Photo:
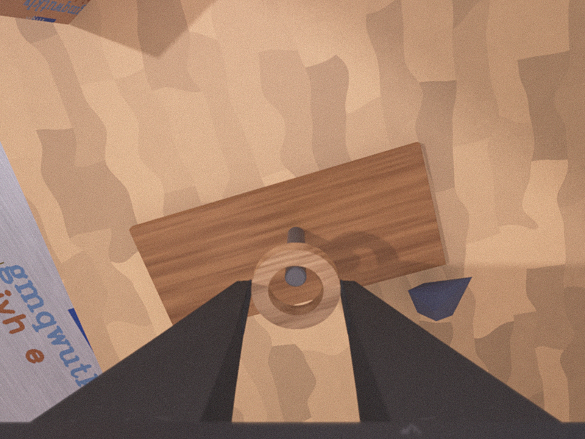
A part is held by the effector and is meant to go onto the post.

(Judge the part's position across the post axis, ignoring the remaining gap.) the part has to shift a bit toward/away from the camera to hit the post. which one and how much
toward, 1 mm
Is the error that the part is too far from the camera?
Yes
